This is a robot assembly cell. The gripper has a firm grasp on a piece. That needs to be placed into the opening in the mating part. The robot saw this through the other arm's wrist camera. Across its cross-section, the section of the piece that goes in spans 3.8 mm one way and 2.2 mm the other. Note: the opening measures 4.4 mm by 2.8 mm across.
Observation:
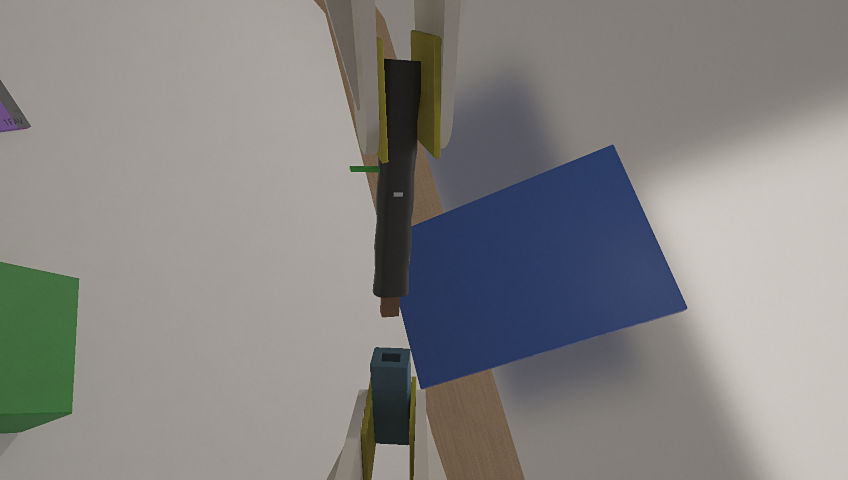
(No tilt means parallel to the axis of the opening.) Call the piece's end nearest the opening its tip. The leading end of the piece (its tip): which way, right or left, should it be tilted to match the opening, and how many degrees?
Right, 5°
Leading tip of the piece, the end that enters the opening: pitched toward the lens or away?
Toward the lens
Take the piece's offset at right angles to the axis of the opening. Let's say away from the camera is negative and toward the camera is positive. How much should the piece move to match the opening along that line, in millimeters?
+1 mm
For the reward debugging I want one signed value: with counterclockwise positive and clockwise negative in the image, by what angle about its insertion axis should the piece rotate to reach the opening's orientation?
-19°
